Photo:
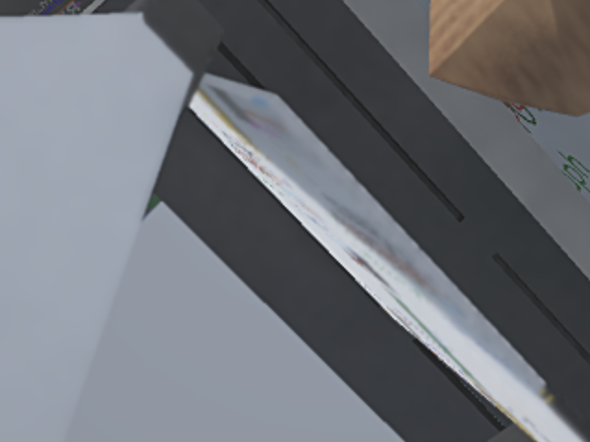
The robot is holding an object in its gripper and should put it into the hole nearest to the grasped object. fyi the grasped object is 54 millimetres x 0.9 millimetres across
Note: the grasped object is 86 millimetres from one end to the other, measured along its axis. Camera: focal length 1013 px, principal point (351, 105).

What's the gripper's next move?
It's lined up and straight, so push it straight in.
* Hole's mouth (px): (266, 185)
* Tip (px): (276, 192)
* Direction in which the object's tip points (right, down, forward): [-0.28, -0.07, 0.96]
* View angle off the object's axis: 15°
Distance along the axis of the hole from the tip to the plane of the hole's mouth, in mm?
Unclear when looking along the axis: probably 0 to 15 mm. A side view would help.
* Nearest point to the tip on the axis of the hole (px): (276, 192)
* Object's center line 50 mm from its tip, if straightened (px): (381, 269)
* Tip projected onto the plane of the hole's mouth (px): (266, 185)
